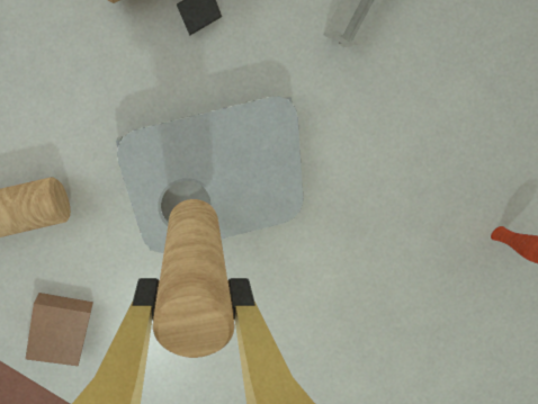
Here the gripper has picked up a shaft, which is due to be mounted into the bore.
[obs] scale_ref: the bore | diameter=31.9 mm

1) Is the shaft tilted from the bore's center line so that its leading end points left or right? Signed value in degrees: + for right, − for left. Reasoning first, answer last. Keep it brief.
Leading end at (193, 221)
50 mm back along its center line: (193, 268)
If it were straight, that would be at (208, 260)
The difference has a component of 17.0 px left
At about 2.26 px/mm, that's 17.0 / 2.26 = 7.5 mm
Its tail end leans asin(7.5 / 50) = 9° that way, so its leading end points right
=> 9
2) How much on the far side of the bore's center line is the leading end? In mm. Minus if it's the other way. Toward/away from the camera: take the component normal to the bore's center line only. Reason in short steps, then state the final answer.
Leading end at (193, 221), bore at (186, 206)
Gap along the axis ≈ 22.0 mm
Pushed straight in, it lands at (188, 208)
Its miss has a component of 3.1 px farther from the camera
Scale that way ≈ 1.5 px/mm
Offset = 3.1 / 1.5 = 2.1 mm
=> 2.1
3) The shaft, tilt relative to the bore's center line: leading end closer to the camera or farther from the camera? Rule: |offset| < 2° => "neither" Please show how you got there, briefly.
Leading end at (193, 221)
50 mm back along its center line: (193, 268)
If it were straight, that would be at (208, 260)
The difference has a component of 2.0 px farther from the camera
At about 1.97 px/mm, that's 2.0 / 1.97 = 1.0 mm
Its tail end leans asin(1.0 / 50) = 1° that way, so its leading end points closer to the camera
=> neither
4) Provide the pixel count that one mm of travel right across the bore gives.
1.6
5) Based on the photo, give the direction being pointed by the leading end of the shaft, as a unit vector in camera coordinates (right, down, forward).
[0.00, -0.49, 0.87]
